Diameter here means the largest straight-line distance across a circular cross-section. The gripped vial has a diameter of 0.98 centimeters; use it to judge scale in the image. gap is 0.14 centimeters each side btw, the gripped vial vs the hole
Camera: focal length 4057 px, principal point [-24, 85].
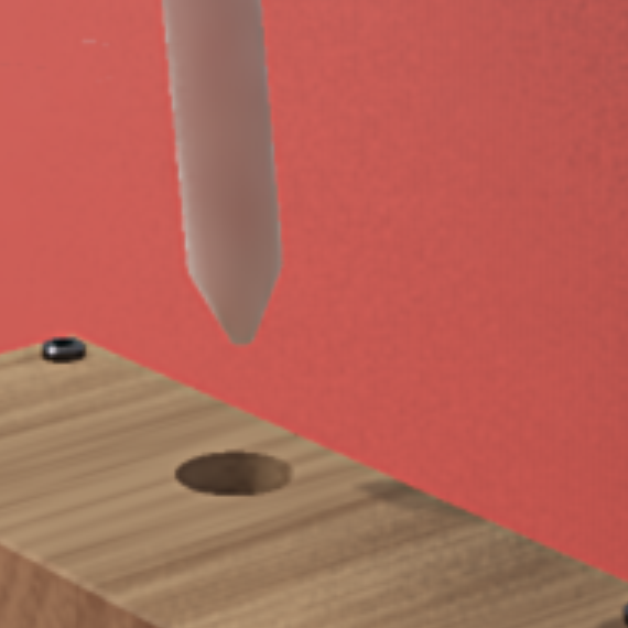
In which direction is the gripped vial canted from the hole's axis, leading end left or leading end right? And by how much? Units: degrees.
4° right
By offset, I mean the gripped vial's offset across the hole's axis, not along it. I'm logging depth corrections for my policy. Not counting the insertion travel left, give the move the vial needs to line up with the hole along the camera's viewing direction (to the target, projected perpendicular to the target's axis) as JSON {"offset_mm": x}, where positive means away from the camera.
{"offset_mm": 2.9}
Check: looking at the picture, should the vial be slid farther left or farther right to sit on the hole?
Farther left
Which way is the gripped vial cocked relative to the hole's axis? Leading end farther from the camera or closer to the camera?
Farther
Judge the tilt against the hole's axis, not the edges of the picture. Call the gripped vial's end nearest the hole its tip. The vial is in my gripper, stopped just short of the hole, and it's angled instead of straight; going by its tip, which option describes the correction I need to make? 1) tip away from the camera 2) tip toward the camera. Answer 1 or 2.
2
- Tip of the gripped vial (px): [242, 339]
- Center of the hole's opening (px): [234, 473]
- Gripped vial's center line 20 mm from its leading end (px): [226, 168]
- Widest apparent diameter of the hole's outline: 120 px
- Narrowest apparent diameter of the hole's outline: 45 px
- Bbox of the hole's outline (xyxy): [174, 451, 295, 496]
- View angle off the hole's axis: 68°
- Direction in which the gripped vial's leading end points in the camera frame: [0.11, 0.90, 0.43]
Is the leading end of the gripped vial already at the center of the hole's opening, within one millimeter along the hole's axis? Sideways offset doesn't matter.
No
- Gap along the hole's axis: 16.0 mm
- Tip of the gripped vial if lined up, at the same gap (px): [233, 330]
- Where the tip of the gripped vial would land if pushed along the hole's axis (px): [243, 484]
